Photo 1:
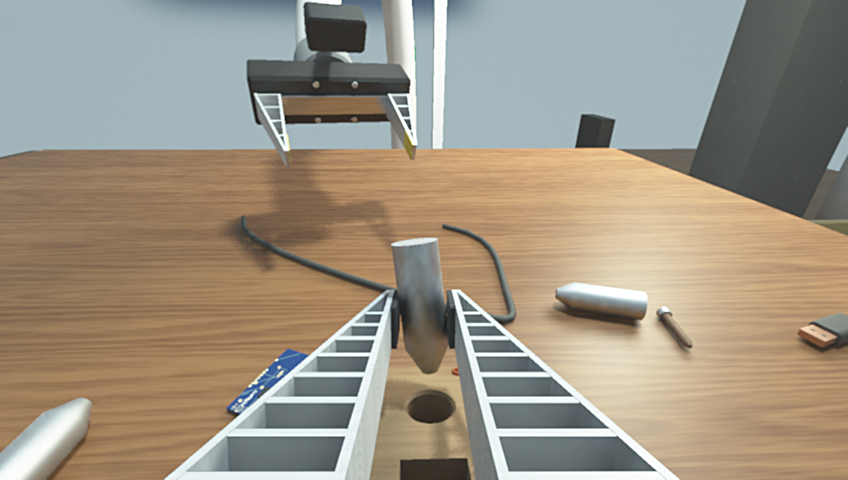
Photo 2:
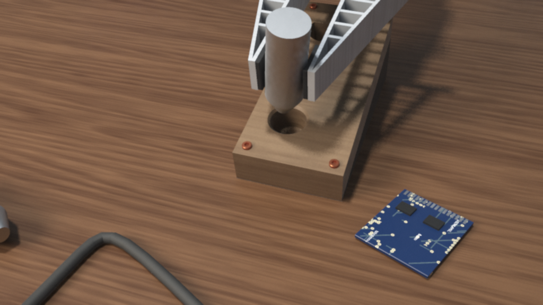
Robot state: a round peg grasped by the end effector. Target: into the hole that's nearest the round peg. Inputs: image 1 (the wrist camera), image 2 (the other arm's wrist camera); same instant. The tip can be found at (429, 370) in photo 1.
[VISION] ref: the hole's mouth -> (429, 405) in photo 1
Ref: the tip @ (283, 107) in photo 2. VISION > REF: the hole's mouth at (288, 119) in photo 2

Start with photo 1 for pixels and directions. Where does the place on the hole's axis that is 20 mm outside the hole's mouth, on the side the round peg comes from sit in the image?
(430, 359)

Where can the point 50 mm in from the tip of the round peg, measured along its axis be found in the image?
(415, 248)

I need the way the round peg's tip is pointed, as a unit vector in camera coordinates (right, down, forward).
[0.12, 0.99, 0.12]

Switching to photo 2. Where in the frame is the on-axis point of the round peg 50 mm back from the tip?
(288, 27)

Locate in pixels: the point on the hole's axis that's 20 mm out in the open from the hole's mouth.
(286, 88)

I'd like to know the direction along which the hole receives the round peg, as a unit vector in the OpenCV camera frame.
[0.06, 0.66, 0.75]

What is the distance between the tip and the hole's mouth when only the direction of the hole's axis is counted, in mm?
12.4 mm

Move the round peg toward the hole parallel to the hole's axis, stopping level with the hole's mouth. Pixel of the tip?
(284, 126)

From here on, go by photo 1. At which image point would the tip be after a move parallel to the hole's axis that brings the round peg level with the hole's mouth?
(429, 397)

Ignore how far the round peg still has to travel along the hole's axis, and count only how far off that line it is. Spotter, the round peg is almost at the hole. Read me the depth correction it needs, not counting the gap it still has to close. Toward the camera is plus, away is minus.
+5.1 mm

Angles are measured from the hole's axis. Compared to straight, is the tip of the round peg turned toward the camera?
Yes

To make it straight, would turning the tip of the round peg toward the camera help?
No

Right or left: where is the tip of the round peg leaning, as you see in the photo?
right

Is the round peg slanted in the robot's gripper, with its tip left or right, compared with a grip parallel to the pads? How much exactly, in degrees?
right, 7°
